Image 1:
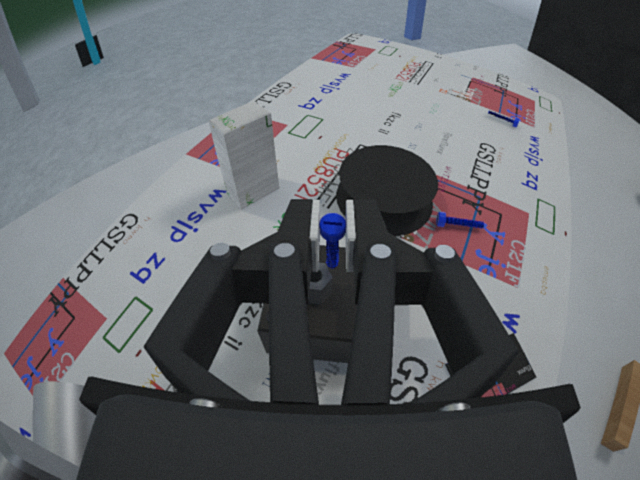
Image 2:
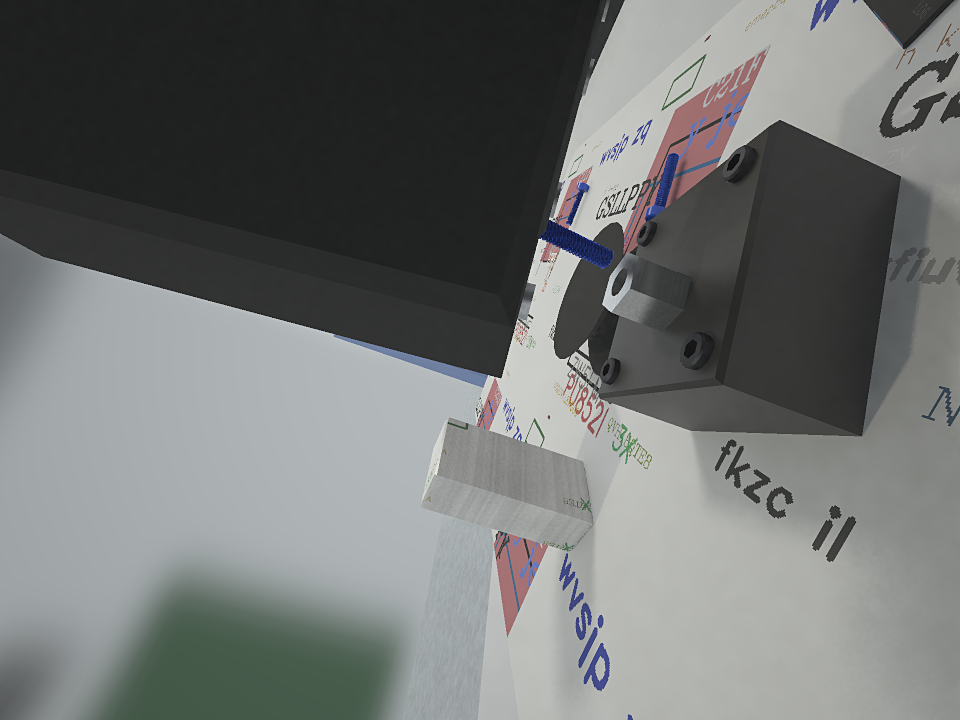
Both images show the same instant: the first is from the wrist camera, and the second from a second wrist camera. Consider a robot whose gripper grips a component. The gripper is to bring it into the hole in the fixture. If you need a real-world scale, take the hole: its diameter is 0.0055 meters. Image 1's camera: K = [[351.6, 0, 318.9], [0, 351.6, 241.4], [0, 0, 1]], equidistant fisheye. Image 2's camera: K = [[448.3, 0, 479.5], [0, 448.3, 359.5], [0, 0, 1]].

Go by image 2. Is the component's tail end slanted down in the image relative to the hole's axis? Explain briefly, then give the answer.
Leading end at (607, 259)
10 mm back along its center line: (564, 238)
If it were straight, that would be at (561, 241)
The difference has a component of 3.4 px up in the image
At about 5.48 px/mm, that's 3.4 / 5.48 = 0.6 mm
Its tail end leans asin(0.6 / 10) = 3° that way, so its leading end points down in the image
=> No
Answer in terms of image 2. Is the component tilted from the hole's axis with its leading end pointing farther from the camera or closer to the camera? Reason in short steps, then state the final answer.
If it were straight, the component would be seen about 72° from end-on
It's seen about 65° from end-on
Its tail end leans 72 - 65 = 7° closer to the camera, so its leading end points farther from the camera
=> Farther
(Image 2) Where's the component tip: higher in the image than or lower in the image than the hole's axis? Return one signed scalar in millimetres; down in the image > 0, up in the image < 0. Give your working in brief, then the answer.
Leading end at (607, 259), hole at (619, 281)
Gap along the axis ≈ 1.7 mm
Pushed straight in, it lands at (615, 263)
Its miss has a component of 16.2 px up in the image
Scale that way ≈ 5.48 px/mm
Offset = 16.2 / 5.48 = 3.0 mm
=> -3.0
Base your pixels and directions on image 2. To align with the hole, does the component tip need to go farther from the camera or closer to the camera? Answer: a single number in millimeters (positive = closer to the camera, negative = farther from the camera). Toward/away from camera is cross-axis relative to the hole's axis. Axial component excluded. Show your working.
Image 2: leading end at (607, 259), hole at (619, 281)
Image 1: leading end at (332, 263), hole at (314, 275)
Let g be the gap along the axis, d the offset away from image 2's camera, and s the offset downward in image 2
s ≈ -3.0 mm
In image 2 it looks 3.8 mm out along the axis: 0.94 g + 0.34 d + 0.01 s = 3.8
In image 1 it looks 6.2 mm across the axis (right is positive): 0.59 d - 0.81 s = 6.2
Solving: g = 1.8 mm, d = 6.4 mm
=> 6.4
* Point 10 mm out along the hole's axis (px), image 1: (314, 258)
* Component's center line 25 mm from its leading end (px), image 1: (332, 225)
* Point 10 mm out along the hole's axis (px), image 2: (570, 262)
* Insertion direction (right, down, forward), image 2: [0.94, 0.33, 0.13]
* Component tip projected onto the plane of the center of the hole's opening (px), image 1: (332, 266)
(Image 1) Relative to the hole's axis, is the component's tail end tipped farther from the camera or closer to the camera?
Closer
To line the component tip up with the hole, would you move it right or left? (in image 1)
Left
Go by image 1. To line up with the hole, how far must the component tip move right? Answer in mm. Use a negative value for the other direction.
-6.0
